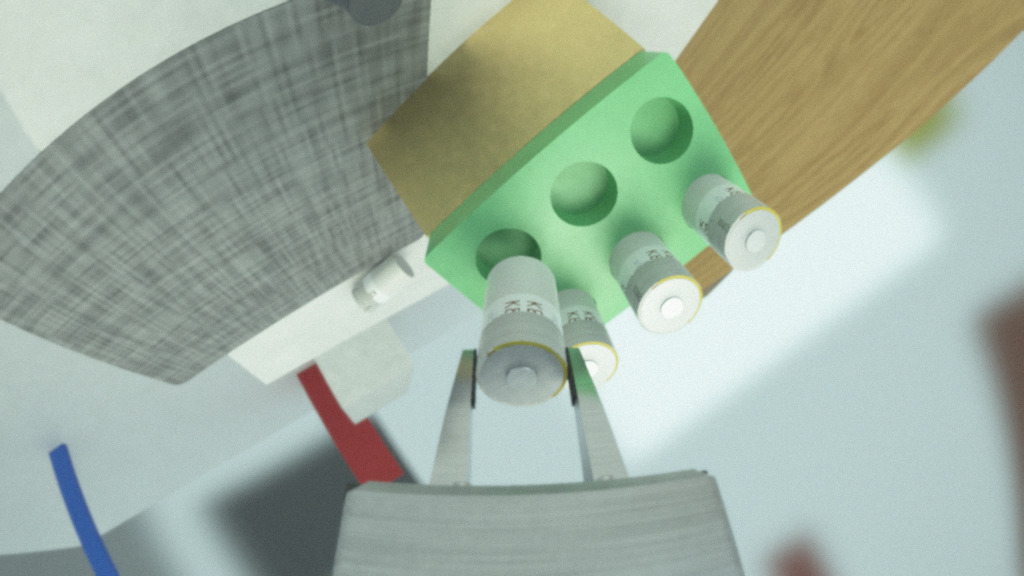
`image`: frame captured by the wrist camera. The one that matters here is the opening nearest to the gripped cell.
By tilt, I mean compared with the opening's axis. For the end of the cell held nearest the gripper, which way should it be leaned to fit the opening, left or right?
right
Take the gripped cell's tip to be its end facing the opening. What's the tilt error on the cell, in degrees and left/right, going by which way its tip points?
6° right
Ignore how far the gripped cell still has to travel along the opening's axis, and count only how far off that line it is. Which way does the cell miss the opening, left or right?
right
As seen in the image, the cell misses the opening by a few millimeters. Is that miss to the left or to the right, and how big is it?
To the right, 4 mm
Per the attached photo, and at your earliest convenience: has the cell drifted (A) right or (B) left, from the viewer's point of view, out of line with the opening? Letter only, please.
A
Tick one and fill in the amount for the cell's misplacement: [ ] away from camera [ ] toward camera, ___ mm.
Away from camera, 6 mm
